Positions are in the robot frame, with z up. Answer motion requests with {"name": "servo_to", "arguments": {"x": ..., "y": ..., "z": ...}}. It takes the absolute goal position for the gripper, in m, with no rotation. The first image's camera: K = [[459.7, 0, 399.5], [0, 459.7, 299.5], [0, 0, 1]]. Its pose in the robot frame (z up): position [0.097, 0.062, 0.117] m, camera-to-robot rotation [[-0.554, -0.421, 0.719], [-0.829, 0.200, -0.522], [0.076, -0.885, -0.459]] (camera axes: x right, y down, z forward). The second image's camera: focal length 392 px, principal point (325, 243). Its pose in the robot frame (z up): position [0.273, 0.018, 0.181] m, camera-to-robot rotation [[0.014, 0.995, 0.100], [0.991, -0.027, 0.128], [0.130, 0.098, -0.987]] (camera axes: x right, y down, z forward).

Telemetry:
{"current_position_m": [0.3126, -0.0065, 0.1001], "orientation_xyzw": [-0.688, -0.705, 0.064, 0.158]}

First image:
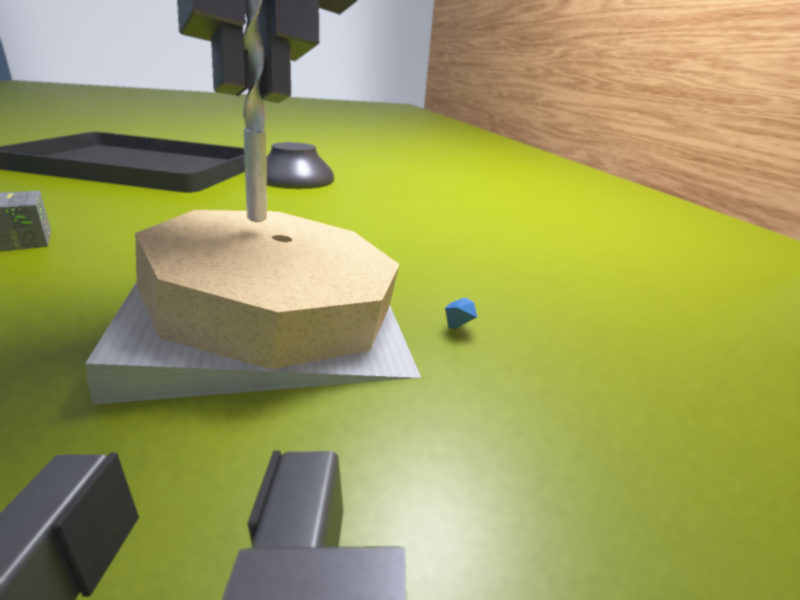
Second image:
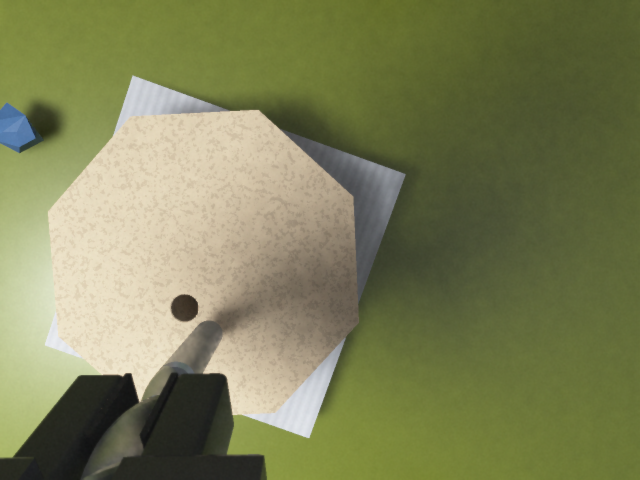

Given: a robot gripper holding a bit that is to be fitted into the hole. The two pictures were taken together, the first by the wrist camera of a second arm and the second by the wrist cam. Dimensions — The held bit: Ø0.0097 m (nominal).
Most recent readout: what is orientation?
[-0.688, -0.705, 0.064, 0.158]
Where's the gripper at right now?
[0.3126, -0.0065, 0.1001]
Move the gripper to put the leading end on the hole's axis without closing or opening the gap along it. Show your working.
Now at [0.3126, -0.0065, 0.1001]
Move by [-0.0076, -0.0108, -0.0019]
x: 0.3126 - 0.0076 = 0.3050
y: -0.0065 - 0.0108 = -0.0173
z: 0.1001 - 0.0019 = 0.0982
=> {"name": "servo_to", "arguments": {"x": 0.3050, "y": -0.0173, "z": 0.0982}}
